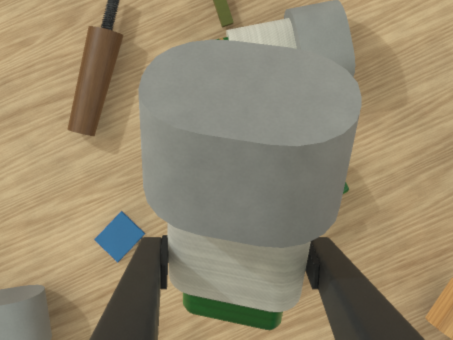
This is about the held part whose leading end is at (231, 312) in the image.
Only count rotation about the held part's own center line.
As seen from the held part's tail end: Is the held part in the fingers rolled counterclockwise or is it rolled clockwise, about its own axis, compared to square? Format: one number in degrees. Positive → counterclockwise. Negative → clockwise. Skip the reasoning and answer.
-14.1
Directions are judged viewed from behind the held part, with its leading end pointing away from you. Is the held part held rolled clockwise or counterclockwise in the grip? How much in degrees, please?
clockwise, 14.1°
